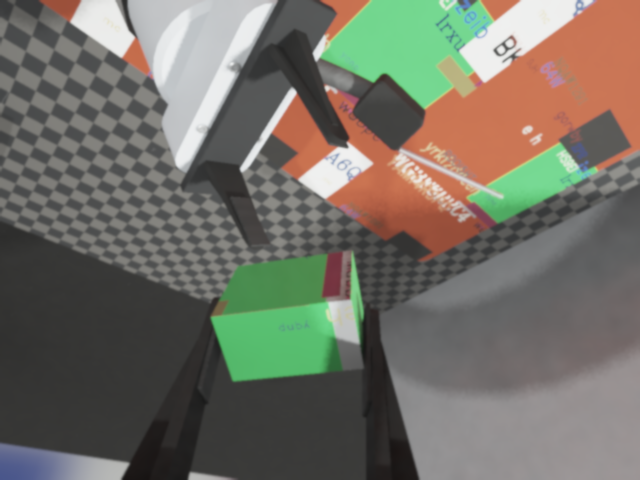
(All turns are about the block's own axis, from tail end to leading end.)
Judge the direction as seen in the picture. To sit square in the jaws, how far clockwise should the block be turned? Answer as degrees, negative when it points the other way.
+14
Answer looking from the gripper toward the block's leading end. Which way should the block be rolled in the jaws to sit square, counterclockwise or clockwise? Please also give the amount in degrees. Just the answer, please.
14° clockwise
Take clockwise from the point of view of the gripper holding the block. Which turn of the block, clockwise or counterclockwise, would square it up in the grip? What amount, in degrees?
14° clockwise
